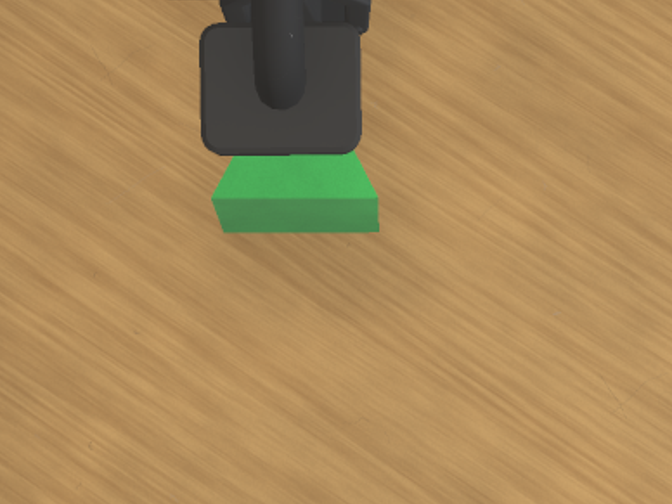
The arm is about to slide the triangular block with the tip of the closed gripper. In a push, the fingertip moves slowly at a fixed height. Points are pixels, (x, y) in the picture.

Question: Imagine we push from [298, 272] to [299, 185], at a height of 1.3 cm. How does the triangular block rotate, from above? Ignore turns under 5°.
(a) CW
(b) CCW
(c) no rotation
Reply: c
